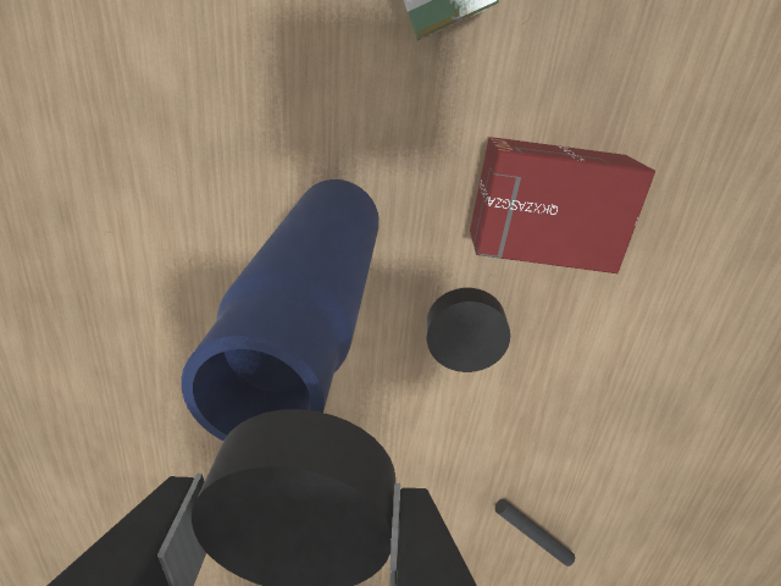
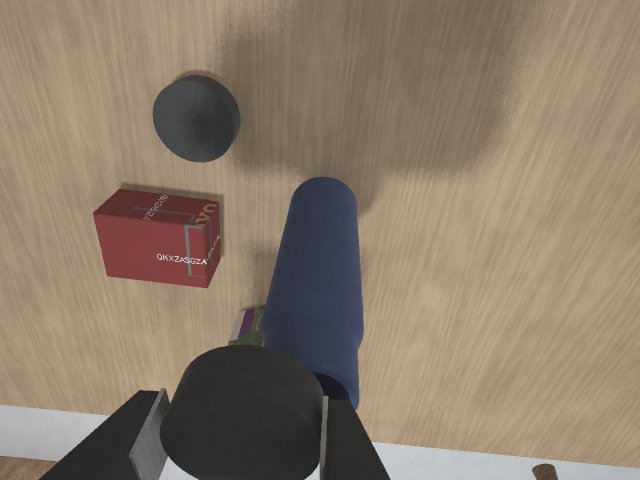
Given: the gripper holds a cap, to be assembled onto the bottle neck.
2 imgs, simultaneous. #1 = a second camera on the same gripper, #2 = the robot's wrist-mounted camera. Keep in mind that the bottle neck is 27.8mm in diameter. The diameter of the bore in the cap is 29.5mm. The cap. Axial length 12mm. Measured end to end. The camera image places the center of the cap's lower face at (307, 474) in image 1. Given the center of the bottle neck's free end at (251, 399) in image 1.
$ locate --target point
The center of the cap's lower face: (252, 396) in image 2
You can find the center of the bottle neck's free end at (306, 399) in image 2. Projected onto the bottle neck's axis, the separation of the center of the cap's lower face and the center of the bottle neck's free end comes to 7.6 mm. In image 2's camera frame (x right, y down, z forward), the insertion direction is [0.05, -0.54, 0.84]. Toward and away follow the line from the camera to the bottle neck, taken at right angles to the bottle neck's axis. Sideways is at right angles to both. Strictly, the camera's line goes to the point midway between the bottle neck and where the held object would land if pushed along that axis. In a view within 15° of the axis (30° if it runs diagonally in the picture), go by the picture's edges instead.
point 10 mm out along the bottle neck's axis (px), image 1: (233, 436)

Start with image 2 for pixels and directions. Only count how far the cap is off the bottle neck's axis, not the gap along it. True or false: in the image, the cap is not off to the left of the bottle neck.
False

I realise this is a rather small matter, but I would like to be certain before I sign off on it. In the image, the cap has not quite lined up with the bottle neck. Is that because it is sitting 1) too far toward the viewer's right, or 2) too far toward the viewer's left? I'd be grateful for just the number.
2
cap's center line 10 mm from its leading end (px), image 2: (243, 436)

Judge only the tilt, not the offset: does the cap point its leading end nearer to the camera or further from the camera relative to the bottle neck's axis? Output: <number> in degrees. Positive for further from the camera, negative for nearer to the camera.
2.8

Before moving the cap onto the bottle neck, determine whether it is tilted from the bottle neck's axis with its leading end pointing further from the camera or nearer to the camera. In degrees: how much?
2.8° further

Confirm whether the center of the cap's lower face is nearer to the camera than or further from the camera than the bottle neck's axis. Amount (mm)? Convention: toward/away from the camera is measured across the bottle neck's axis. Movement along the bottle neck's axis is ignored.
9.2 mm nearer
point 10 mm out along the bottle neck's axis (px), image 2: (302, 436)
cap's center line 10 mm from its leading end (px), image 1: (295, 523)
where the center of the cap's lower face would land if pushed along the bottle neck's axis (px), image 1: (315, 444)
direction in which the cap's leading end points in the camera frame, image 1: [0.05, -0.50, 0.87]
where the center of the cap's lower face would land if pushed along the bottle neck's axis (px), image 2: (258, 369)
